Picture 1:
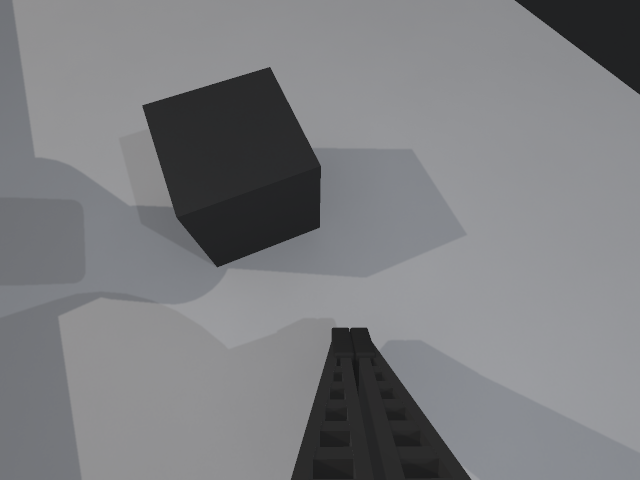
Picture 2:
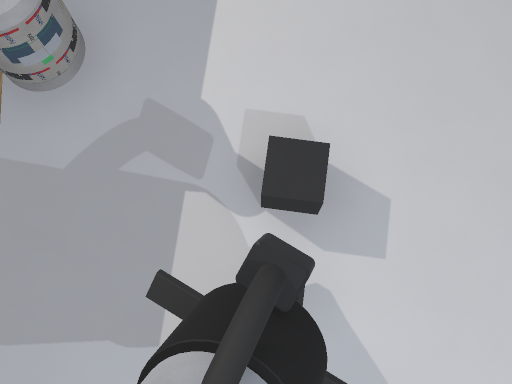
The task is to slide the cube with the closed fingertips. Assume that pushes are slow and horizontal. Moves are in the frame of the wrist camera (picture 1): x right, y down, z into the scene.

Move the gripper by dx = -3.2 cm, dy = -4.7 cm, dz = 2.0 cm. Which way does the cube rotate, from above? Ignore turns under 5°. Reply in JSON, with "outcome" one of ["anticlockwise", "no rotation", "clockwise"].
{"outcome": "no rotation"}

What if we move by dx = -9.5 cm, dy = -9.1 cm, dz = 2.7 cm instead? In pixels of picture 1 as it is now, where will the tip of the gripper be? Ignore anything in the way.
(96, 93)

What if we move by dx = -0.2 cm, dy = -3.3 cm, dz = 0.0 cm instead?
(343, 248)

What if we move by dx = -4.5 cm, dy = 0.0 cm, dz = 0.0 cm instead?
(203, 354)

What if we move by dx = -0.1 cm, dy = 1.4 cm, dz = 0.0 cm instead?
(344, 400)

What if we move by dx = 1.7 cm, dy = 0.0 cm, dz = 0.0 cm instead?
(405, 354)
